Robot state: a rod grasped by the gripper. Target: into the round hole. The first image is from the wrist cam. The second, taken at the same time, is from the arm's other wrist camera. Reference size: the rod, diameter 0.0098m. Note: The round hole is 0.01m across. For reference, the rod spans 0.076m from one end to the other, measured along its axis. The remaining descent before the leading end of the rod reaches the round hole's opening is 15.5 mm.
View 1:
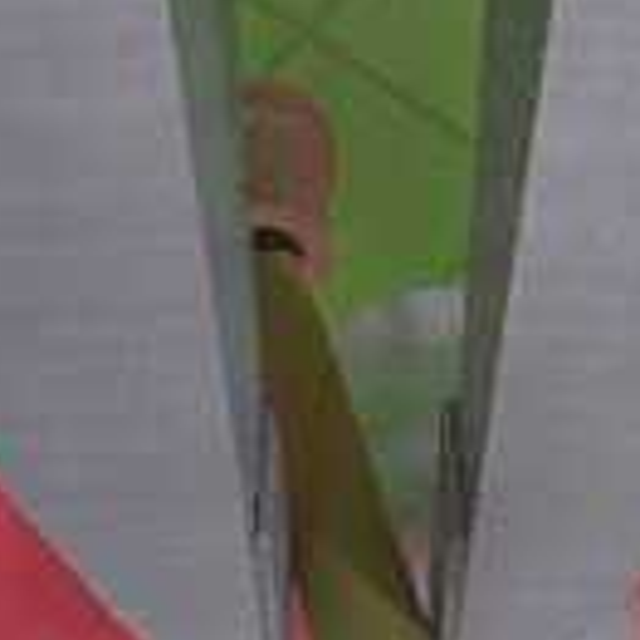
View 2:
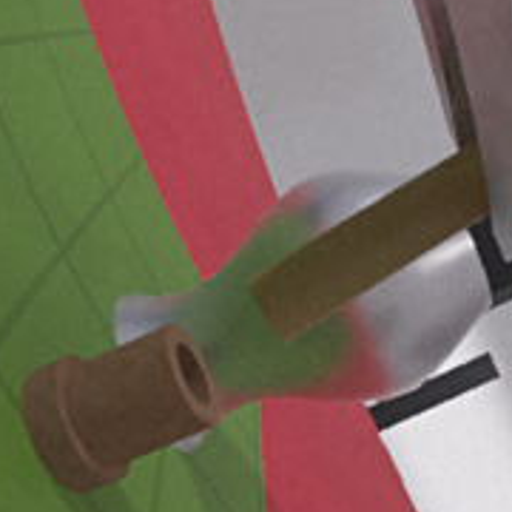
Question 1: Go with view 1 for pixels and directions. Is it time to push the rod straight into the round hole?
Not yet. Tilt the rod's rear end 10° to the left, pivoting on its leading end. Move the rod 8.8 mm further from the camera. Then slide it straight in.
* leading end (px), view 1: [261, 286]
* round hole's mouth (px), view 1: [263, 259]
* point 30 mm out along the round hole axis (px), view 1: [271, 444]
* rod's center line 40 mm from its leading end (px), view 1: [356, 593]
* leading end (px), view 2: [265, 312]
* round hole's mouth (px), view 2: [193, 374]
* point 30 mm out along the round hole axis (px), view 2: [376, 294]
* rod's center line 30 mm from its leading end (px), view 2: [452, 195]
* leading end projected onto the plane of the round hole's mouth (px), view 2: [166, 356]
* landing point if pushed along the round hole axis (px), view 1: [258, 200]
